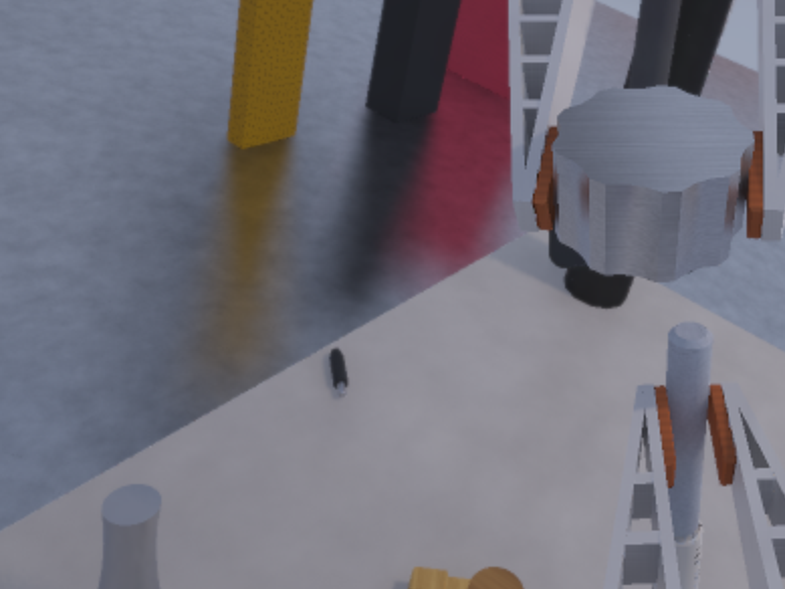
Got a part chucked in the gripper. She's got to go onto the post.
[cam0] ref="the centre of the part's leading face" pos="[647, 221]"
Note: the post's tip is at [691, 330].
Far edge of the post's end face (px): [691, 321]
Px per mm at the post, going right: 5.8
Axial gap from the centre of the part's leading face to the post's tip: 20.9 mm
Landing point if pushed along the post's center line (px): [644, 327]
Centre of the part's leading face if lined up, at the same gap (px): [697, 224]

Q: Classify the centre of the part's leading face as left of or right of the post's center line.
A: Left

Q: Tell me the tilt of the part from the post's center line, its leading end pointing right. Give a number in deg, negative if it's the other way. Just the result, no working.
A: -1.4

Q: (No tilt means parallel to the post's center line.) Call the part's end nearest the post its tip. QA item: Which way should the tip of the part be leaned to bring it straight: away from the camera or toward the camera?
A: The tip should be leaned 10.8° toward the camera.

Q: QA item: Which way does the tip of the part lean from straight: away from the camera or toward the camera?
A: The tip leans 10.8° away from the camera.

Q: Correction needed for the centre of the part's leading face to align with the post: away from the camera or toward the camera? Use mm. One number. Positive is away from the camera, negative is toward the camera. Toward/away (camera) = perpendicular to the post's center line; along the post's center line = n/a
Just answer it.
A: -0.2
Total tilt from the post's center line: 10.9°
